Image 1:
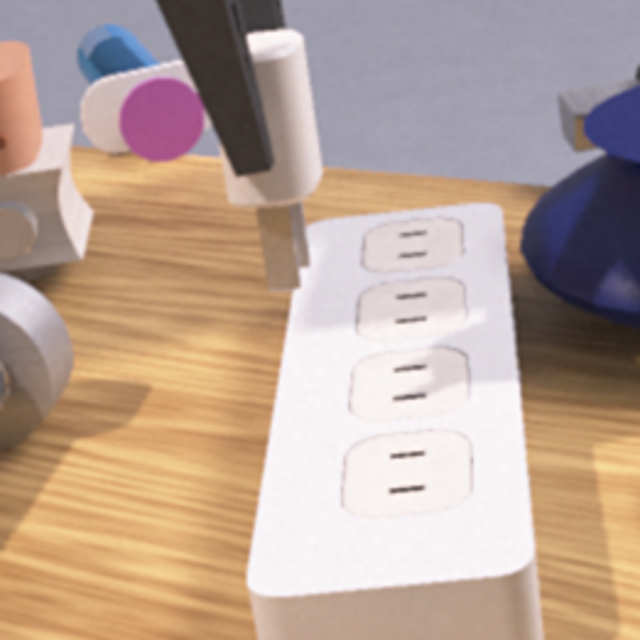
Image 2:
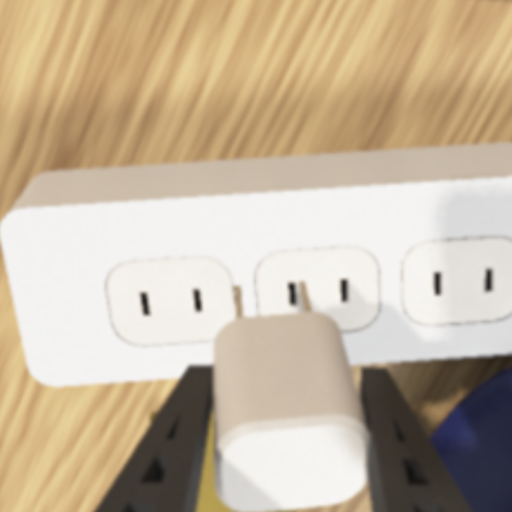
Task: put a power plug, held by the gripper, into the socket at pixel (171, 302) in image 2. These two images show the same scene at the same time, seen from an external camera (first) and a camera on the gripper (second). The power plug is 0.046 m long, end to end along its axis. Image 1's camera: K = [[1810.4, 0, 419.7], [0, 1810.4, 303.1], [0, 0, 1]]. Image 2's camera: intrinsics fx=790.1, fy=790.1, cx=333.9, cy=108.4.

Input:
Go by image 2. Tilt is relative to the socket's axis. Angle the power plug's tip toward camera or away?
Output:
toward
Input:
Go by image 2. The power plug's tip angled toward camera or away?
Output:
away
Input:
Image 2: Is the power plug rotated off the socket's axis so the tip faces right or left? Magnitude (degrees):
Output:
Left, 5.4 degrees
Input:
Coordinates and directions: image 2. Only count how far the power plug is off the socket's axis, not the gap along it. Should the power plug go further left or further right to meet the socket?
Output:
left
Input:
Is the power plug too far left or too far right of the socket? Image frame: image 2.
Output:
right
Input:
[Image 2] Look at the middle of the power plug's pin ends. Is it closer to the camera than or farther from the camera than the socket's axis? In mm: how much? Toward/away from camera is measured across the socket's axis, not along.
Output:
Closer, 24.8 mm
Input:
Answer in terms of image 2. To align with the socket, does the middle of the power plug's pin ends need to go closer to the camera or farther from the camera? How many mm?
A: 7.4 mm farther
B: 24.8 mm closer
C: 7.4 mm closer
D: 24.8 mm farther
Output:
D
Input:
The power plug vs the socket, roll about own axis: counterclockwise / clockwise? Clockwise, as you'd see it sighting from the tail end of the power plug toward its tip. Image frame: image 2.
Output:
Clockwise
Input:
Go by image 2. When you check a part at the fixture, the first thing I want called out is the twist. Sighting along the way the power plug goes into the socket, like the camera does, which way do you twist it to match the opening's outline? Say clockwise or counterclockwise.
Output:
counterclockwise
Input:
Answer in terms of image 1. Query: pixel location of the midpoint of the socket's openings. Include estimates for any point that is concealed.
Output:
(407, 471)
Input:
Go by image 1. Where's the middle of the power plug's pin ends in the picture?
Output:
(290, 279)
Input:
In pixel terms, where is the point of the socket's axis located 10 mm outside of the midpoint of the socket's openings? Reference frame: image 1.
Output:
(400, 425)
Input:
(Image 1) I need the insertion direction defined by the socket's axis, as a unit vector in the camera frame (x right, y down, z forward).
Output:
[0.12, 0.90, 0.42]
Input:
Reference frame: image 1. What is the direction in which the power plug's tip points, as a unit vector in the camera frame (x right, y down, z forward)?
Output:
[0.12, 0.94, 0.33]
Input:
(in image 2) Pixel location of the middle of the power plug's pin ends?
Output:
(270, 295)
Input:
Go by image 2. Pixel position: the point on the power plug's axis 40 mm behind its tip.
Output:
(289, 438)
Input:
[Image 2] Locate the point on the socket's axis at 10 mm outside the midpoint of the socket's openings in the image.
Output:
(165, 326)
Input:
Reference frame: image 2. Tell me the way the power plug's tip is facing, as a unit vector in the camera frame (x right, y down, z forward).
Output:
[-0.15, -0.32, 0.93]
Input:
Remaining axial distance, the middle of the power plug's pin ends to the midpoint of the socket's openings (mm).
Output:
30.2 mm
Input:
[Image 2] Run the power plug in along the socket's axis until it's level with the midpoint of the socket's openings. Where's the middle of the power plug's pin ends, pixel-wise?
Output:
(273, 223)
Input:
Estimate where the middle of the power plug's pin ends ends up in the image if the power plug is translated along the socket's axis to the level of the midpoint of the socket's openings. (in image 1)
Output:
(313, 415)
